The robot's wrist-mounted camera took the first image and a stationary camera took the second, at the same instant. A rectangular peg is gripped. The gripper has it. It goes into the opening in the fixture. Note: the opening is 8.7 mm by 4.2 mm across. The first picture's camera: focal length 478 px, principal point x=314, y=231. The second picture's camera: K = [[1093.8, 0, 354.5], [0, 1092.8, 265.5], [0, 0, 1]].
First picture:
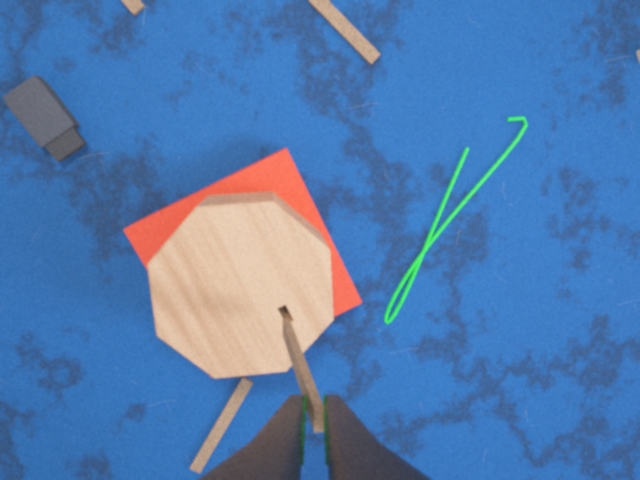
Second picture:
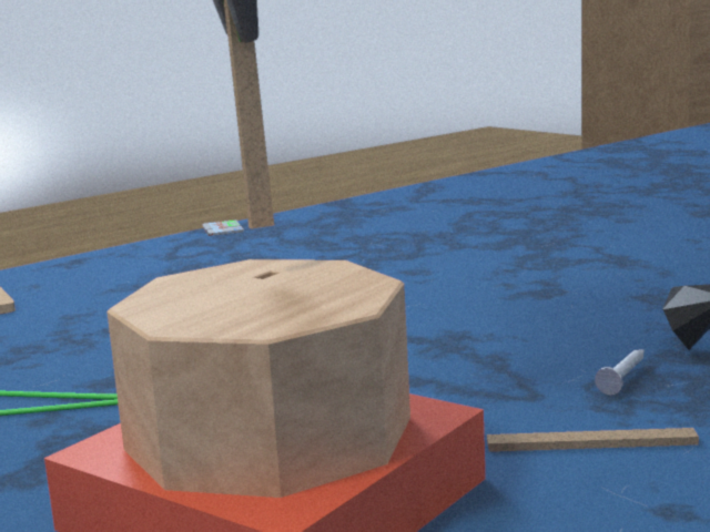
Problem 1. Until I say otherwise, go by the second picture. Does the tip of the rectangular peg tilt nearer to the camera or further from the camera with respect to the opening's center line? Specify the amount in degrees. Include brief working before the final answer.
If it were straight, the rectangular peg would be seen about 78° from end-on
It's seen about 83° from end-on
Its rear end leans 83 - 78 = 5° further from the camera, so its tip points nearer to the camera
Answer: 5° nearer
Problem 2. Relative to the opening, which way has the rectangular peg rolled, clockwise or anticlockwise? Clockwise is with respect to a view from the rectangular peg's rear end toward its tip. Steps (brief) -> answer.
Across its tip, its midline runs from x=250, y=228 to x=272, y=225
Matched to the opening, that would run from x=253, y=228 to x=269, y=224
So it's rolled about 26° clockwise
Answer: Clockwise
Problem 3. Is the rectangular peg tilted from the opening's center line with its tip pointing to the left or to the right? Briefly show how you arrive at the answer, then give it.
Tip at x=261, y=226
50 mm back along its center line: x=244, y=70
If it were straight, that would be at x=249, y=70
The difference has a component of 4.4 px to the left
At about 3.2 px/mm, that's 4.4 / 3.2 = 1.4 mm
Its rear end leans asin(1.4 / 50) = 2° that way, so its tip points to the right
Answer: Right
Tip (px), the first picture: x=285, y=326
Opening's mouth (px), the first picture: x=285, y=314
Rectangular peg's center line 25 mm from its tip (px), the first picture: x=294, y=351
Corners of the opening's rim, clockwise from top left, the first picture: x=277, y=309, x=285, y=305, x=293, y=320, x=285, y=324
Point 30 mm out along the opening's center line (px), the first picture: x=287, y=340
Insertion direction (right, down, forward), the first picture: [-0.09, -0.19, 0.98]
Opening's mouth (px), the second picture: x=266, y=274
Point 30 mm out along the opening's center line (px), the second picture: x=259, y=184
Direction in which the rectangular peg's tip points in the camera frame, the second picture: [0.09, 0.98, 0.16]
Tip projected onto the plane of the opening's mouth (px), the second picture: x=265, y=275
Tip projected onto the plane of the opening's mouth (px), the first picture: x=284, y=313
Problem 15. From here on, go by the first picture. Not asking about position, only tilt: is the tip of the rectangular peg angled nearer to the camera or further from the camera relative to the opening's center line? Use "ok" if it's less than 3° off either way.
ok
